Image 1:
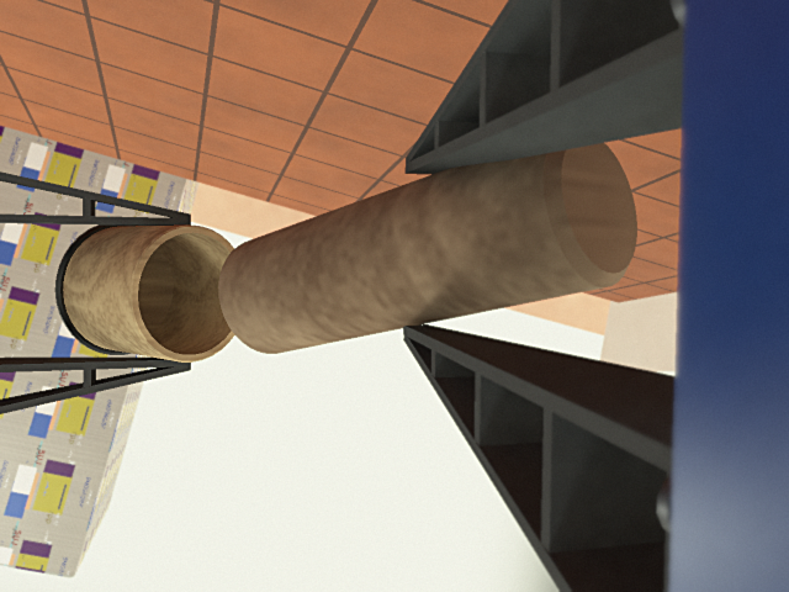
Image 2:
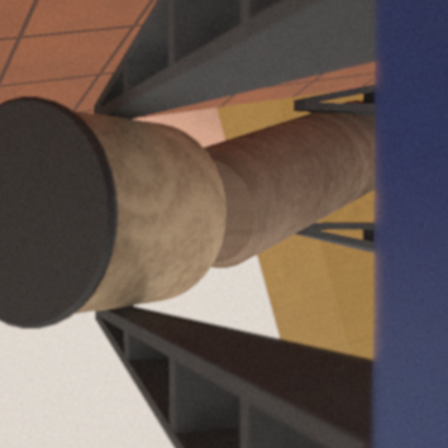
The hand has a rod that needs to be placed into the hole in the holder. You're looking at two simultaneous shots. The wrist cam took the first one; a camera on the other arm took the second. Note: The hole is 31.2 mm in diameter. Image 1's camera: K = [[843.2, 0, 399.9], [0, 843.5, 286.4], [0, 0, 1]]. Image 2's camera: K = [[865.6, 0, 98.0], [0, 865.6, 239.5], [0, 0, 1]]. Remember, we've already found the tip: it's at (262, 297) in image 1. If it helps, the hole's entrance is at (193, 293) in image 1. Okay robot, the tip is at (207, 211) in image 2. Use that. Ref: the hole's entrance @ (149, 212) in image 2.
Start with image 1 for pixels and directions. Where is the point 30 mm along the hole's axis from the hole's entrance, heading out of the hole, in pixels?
(267, 299)
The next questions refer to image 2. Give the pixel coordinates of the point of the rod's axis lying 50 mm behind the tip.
(302, 169)
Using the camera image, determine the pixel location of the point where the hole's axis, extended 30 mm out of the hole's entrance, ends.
(226, 212)
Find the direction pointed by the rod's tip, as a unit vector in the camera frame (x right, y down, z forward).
[-0.60, 0.24, -0.76]
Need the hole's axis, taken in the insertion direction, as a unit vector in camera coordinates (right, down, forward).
[-0.62, 0.03, -0.78]
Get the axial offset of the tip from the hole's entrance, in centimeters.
2.55 cm
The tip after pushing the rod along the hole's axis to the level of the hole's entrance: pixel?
(140, 211)
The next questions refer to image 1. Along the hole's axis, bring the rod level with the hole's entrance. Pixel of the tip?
(200, 292)
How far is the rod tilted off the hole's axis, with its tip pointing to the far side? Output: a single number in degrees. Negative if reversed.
1.2
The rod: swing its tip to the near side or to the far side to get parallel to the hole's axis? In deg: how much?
near side, 1.2°
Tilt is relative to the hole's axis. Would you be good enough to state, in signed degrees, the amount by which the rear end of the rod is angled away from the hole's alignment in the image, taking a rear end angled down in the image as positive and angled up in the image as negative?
-12.5°
